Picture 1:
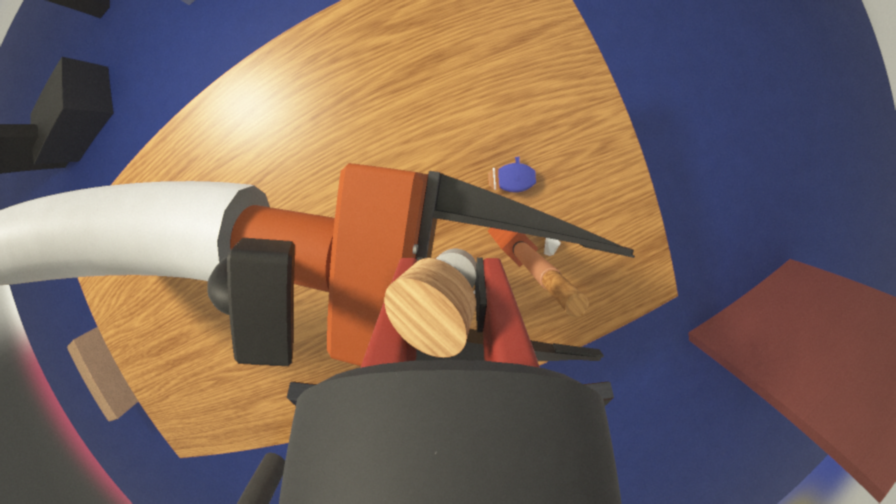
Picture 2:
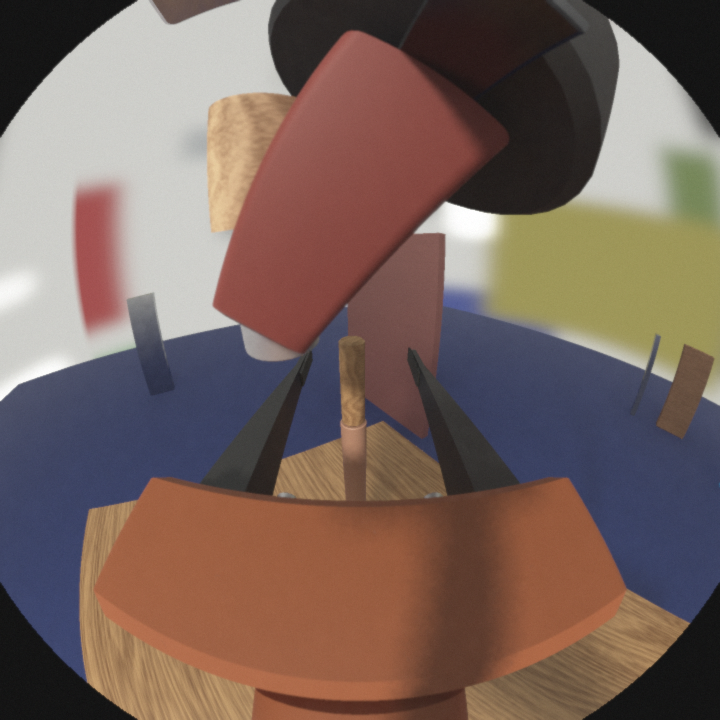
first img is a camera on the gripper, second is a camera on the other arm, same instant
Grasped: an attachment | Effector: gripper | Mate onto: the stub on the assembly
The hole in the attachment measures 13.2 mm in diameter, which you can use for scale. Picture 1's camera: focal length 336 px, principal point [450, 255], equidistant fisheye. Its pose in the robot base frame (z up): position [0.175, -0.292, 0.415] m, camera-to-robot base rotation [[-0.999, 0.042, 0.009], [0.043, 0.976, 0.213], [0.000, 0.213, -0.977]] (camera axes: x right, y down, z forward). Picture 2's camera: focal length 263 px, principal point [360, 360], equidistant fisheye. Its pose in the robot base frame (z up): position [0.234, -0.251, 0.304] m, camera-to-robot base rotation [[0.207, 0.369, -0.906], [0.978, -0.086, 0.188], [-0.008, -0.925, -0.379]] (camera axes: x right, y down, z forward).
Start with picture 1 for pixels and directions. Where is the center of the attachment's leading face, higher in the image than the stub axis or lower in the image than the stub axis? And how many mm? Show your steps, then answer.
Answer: Leading end at [456, 270], stub at [577, 306]
Gap along the axis ≈ 20.3 mm
Pushed straight on, it lands at [455, 258]
Its miss has a component of 49.4 px up in the image
Scale that way ≈ 2.02 px/mm
Offset = 49.4 / 2.02 = 24.5 mm
=> 24.5 mm higher
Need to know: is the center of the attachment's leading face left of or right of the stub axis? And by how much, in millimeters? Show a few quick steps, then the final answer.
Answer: Leading end at [456, 270], stub at [577, 306]
Gap along the axis ≈ 20.3 mm
Pushed straight on, it lands at [455, 258]
Its miss has a component of 126.7 px left
Scale that way ≈ 2.05 px/mm
Offset = 126.7 / 2.05 = 61.8 mm
=> 61.8 mm left
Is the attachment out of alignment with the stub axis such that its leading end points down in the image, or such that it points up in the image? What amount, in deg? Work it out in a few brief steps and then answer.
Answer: Leading end at [456, 270]
50 mm back along its center line: [426, 316]
If it were straight, that would be at [459, 319]
The difference has a component of 1.6 px up in the image
At about 3.54 px/mm, that's 1.6 / 3.54 = 0.5 mm
Its tail end leans asin(0.5 / 50) = 1° that way, so its leading end points down in the image
=> 1° down
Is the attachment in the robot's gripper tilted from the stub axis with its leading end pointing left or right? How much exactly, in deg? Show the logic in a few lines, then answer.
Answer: Leading end at [456, 270]
50 mm back along its center line: [426, 316]
If it were straight, that would be at [459, 319]
The difference has a component of 32.9 px left
At about 3.87 px/mm, that's 32.9 / 3.87 = 8.5 mm
Its tail end leans asin(8.5 / 50) = 10° that way, so its leading end points right
=> 10° right
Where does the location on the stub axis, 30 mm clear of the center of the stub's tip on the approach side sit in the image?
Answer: [601, 330]
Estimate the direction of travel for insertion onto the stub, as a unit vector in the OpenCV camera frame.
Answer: [0.00, -0.21, 0.98]
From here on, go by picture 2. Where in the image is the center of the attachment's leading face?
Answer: [282, 342]
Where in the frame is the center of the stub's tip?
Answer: [351, 338]
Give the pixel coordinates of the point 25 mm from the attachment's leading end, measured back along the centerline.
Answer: [270, 233]
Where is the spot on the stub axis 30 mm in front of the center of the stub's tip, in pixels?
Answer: [350, 276]
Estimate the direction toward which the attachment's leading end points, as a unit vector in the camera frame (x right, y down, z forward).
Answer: [-0.01, 0.85, 0.53]
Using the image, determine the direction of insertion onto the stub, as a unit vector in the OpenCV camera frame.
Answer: [0.01, 0.93, 0.38]
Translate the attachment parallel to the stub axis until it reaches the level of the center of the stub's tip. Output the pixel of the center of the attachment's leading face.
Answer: [292, 414]
